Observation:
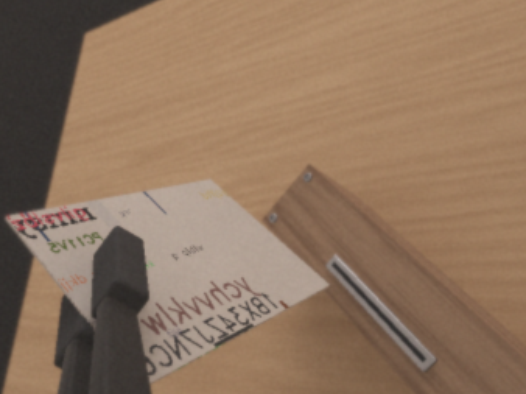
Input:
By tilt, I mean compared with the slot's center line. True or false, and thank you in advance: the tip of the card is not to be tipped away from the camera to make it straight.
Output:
True

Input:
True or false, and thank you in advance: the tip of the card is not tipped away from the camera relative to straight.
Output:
False

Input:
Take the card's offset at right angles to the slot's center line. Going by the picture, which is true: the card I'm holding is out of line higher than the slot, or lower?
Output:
higher

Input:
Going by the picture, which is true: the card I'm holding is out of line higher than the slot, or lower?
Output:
higher

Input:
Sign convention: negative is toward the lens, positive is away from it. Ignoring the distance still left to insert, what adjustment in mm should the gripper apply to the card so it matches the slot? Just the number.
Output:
-2.2

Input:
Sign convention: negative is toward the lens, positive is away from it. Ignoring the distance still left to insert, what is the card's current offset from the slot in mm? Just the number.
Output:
2.2

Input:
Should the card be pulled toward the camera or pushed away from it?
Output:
pulled

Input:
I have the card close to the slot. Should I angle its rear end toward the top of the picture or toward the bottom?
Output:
Top

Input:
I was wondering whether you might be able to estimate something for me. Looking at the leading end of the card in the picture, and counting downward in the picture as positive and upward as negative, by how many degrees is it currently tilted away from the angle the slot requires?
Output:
-23°

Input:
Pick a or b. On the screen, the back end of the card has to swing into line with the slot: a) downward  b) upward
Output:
b
